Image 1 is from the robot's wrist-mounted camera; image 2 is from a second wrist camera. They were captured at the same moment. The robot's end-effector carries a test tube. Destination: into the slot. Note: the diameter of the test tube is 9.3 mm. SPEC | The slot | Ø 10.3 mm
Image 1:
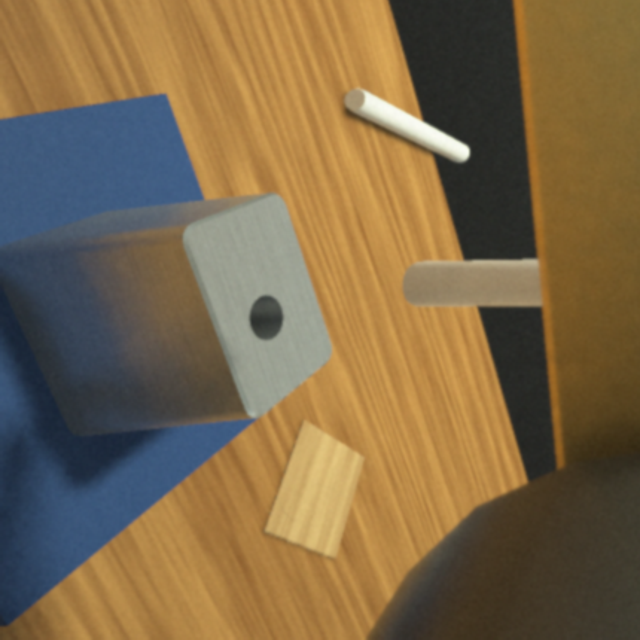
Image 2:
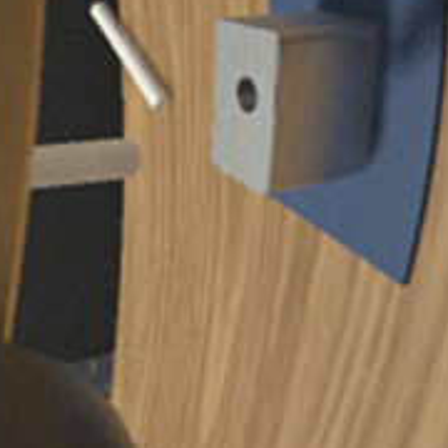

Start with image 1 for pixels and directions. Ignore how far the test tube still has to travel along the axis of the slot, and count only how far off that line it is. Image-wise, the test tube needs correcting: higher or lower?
Lower

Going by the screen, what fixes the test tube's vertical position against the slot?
Bring it lower

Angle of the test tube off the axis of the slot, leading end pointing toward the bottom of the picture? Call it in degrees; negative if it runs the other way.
-5

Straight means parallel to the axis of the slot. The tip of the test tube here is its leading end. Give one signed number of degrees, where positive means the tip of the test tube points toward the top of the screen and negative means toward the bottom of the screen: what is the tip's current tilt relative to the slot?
5

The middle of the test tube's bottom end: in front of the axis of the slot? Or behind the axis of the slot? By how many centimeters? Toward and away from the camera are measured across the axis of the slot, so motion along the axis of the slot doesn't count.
in front, 1.39 cm

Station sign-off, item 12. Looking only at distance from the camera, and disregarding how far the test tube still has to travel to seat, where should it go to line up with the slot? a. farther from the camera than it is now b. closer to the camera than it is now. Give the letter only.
a

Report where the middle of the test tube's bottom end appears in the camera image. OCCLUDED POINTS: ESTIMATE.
(414,284)

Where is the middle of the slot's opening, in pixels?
(266,317)

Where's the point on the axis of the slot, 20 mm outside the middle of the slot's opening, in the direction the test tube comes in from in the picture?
(352,308)

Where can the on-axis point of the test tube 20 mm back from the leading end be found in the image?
(507,283)

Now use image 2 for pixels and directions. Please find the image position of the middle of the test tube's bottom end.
(132,157)

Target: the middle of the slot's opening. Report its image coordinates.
(246,95)

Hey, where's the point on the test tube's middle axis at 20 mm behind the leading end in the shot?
(58,164)

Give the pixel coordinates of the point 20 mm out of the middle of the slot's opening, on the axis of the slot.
(188,102)

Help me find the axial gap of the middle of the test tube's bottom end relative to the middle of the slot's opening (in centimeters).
4.25 cm

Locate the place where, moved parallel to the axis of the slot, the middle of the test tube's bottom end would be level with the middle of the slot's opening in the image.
(269,136)

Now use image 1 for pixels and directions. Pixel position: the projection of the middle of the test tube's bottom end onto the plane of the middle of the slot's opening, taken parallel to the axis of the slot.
(216,305)

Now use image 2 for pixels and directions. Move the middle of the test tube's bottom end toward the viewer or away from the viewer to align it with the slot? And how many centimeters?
away, 0.83 cm

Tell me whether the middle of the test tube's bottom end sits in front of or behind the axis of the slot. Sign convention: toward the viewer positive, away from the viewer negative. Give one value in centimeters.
0.83
